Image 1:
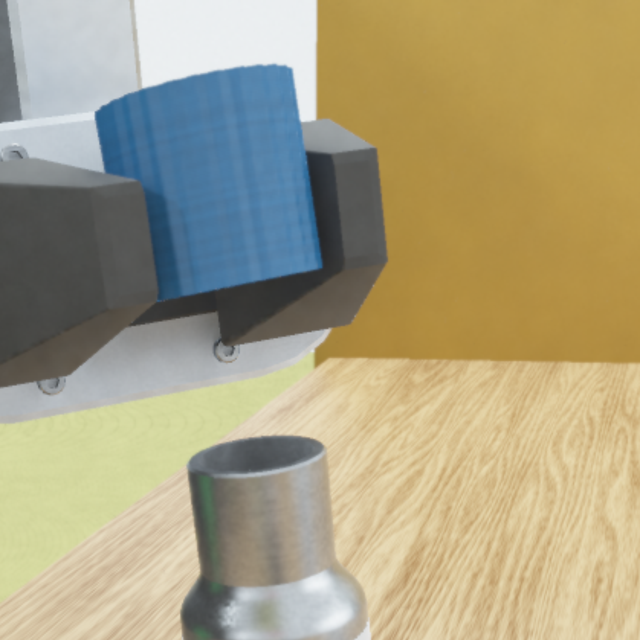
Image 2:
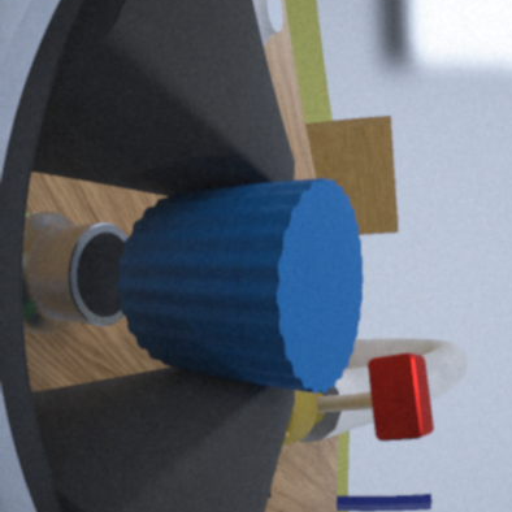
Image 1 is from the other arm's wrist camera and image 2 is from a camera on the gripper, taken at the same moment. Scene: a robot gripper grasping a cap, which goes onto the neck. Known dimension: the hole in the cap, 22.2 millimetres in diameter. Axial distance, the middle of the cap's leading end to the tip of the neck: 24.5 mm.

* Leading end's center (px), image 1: (225, 287)
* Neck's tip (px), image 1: (255, 453)
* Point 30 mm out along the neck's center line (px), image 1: (233, 249)
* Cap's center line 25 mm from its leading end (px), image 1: (195, 108)
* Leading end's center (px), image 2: (184, 280)
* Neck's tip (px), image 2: (107, 274)
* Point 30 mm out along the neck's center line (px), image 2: (222, 278)
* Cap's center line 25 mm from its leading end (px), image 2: (317, 285)
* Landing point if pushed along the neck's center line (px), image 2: (95, 276)
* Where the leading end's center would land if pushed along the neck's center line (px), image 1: (243, 450)

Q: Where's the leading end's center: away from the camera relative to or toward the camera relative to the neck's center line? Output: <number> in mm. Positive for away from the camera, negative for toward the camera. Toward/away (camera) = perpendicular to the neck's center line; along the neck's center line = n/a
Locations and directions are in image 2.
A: -3.5

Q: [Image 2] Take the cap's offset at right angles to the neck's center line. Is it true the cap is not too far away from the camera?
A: Yes

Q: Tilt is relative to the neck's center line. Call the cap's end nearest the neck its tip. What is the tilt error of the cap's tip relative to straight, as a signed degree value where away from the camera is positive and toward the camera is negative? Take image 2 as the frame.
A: +8°

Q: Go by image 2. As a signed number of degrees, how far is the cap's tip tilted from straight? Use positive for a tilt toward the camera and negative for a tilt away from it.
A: -8°

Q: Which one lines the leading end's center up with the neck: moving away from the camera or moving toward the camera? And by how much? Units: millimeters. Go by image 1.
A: Toward, 3.0 mm

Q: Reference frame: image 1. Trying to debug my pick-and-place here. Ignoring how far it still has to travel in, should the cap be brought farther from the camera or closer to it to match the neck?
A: Closer

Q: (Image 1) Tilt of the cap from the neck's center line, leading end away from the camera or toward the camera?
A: Toward

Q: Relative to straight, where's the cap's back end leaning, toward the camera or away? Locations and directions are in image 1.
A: It's leaning away from the camera.
